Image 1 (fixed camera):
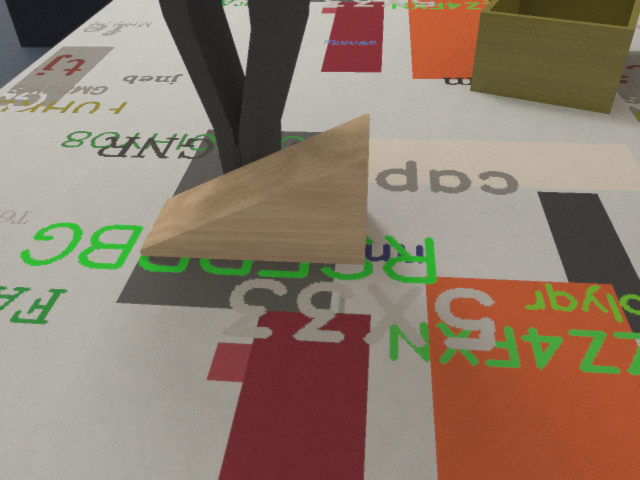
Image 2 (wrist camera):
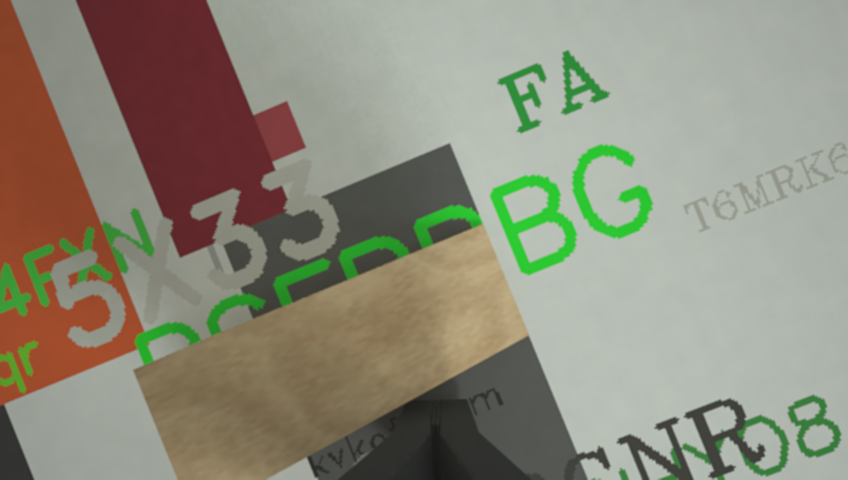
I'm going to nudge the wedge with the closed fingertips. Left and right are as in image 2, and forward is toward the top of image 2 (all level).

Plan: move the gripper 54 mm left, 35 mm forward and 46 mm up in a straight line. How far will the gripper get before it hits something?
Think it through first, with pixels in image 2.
Path of the gripper's tip: (438, 434) to (198, 357)
Height above the table: 7 mm to 53 mm
After 6 mm, a finger hits the wedge at (384, 413).
Answer: About 6 mm
